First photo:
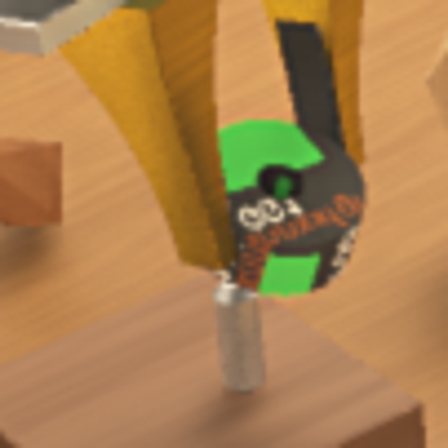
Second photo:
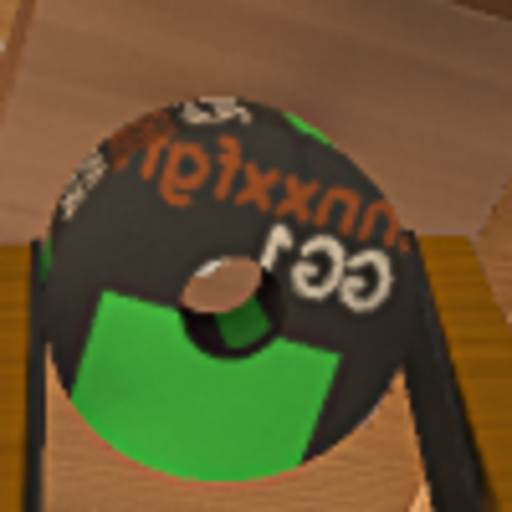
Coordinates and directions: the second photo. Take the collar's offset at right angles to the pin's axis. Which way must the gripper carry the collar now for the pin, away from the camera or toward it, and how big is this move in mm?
Away from the camera, 8.7 mm.
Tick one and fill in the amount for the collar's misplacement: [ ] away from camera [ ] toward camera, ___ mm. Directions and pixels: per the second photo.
Toward camera, 8.7 mm
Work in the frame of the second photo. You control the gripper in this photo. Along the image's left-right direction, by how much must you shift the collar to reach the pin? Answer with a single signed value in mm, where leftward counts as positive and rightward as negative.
+1.3 mm
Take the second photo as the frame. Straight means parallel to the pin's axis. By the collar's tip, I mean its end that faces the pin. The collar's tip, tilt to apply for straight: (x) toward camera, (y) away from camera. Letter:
x
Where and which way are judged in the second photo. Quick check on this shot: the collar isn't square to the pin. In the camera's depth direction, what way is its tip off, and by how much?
Away from the camera, 21°
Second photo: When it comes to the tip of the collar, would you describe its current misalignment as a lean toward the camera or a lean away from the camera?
Away
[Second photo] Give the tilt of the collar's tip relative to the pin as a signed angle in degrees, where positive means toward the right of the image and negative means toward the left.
-4°
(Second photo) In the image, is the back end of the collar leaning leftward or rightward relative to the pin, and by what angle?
Rightward, 4°
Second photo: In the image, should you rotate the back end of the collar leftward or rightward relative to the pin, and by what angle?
Leftward, 4°
